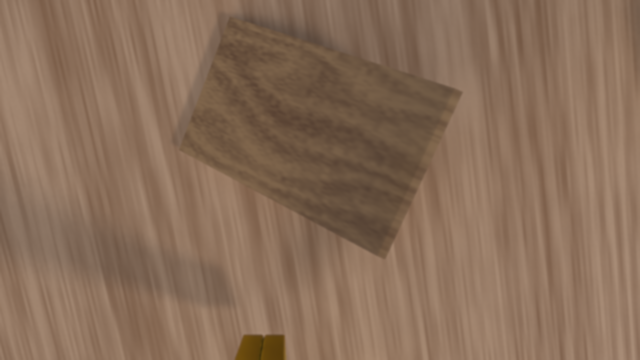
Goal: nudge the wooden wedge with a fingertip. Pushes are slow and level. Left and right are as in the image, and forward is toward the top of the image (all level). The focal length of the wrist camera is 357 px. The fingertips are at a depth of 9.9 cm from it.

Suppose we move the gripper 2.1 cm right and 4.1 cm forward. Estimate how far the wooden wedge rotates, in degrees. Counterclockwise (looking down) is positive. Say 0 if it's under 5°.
14
